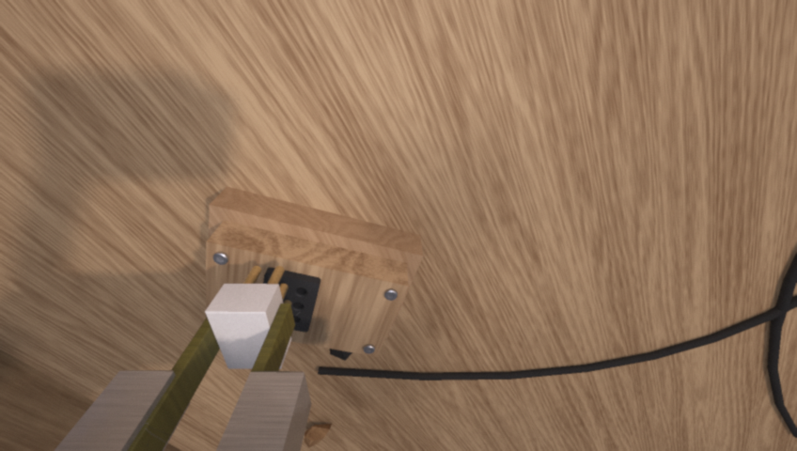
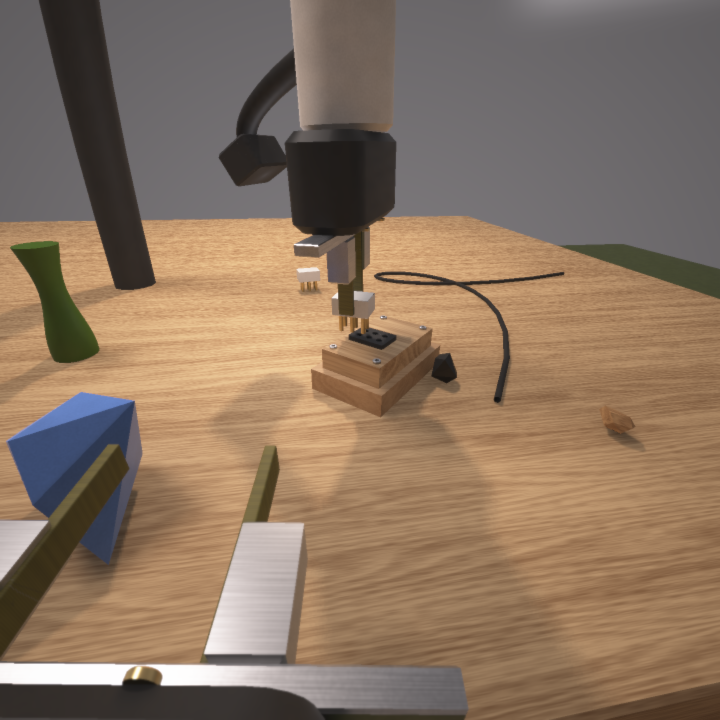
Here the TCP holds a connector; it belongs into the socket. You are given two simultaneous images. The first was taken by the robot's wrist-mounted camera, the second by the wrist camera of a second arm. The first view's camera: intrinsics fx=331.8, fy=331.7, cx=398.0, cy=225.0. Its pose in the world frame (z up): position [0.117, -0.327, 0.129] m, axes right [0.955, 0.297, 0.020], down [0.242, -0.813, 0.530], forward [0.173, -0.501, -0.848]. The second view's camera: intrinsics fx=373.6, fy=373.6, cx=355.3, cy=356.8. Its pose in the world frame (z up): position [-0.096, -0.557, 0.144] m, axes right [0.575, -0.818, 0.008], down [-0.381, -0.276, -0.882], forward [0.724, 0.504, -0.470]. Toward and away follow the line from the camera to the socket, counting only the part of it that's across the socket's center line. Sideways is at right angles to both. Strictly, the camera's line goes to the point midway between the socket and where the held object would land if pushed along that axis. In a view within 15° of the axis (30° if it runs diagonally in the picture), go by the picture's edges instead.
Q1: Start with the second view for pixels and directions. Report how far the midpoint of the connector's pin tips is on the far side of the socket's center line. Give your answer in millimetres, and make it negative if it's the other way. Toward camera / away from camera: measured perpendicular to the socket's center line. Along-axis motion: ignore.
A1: +1.4

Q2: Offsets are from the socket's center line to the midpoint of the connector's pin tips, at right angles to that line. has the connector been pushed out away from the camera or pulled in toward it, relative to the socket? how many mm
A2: pushed out away from the camera, 1.4 mm

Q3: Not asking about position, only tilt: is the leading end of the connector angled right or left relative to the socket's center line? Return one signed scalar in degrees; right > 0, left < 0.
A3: +1.6

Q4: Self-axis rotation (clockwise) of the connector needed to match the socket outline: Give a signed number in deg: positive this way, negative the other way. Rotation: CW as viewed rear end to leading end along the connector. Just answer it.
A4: +17.0

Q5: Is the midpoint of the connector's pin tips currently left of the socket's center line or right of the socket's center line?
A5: Left

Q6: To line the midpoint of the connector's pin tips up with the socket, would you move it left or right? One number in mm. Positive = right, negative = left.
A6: +12.8

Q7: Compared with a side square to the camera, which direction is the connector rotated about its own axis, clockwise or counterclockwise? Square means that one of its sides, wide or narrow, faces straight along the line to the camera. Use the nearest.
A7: Clockwise

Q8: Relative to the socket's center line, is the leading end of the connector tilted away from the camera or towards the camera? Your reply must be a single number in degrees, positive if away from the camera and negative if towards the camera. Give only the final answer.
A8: +1.1
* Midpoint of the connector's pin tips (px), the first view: [272, 286]
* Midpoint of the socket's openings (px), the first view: [287, 304]
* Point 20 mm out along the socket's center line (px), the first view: [272, 347]
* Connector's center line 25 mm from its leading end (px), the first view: [245, 342]
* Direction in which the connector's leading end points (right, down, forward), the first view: [0.01, -0.51, 0.86]
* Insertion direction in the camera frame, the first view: [-0.02, -0.53, 0.85]
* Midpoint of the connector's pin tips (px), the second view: [354, 329]
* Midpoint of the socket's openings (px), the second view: [372, 335]
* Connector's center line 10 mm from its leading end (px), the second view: [353, 316]
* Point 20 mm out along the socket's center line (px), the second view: [373, 308]
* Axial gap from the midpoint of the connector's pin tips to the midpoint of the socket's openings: 3.6 mm
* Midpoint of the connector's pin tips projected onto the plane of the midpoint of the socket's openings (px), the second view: [354, 334]
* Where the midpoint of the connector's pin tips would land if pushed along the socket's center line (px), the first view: [275, 280]

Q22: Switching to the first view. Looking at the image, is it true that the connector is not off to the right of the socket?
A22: Yes
